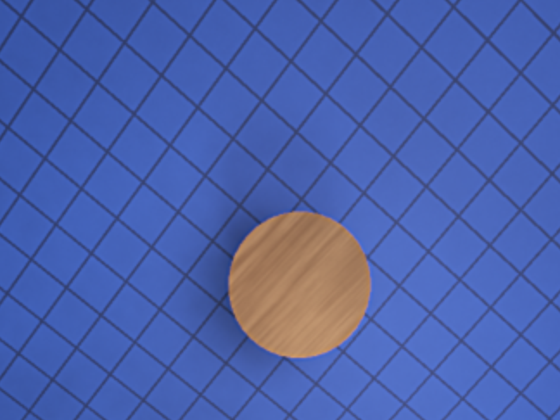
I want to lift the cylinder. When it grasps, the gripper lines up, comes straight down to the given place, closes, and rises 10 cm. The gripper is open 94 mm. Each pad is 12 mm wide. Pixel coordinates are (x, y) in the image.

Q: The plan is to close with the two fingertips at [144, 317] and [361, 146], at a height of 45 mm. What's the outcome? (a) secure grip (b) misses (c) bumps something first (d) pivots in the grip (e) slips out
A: e
